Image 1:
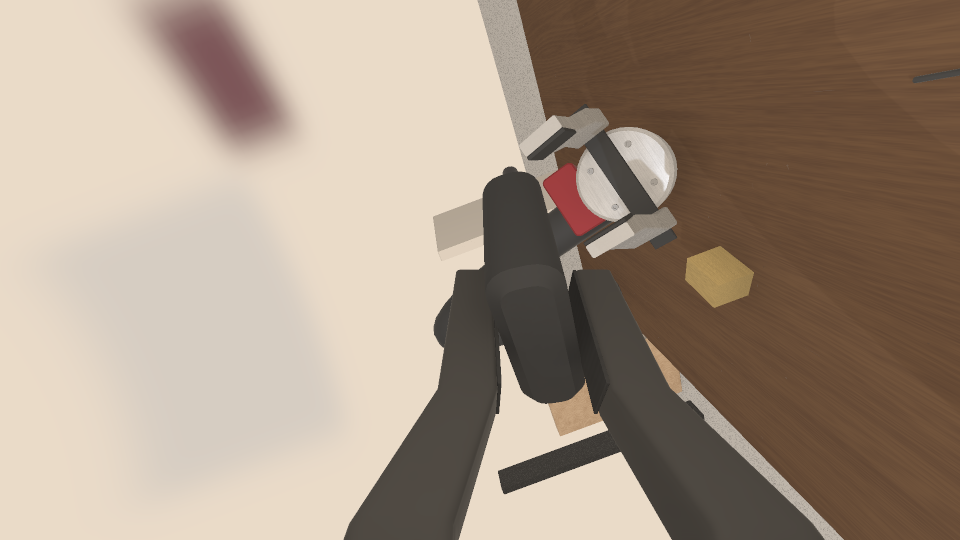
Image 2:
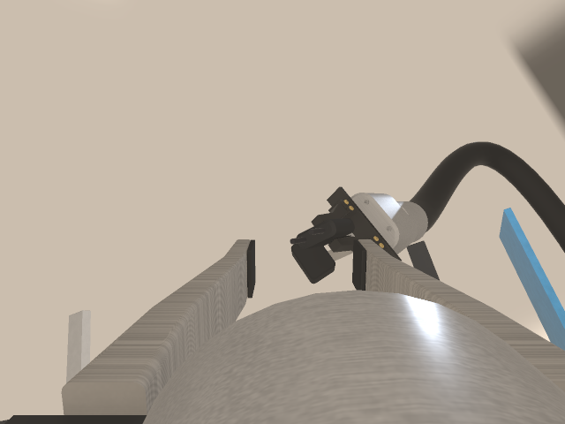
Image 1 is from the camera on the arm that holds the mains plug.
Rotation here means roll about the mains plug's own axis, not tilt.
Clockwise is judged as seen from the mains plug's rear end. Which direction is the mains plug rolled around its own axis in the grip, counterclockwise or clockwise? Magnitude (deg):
16° counterclockwise
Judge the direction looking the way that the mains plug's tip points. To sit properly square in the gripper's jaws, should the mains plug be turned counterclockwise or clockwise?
Clockwise
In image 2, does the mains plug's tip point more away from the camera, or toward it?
Toward
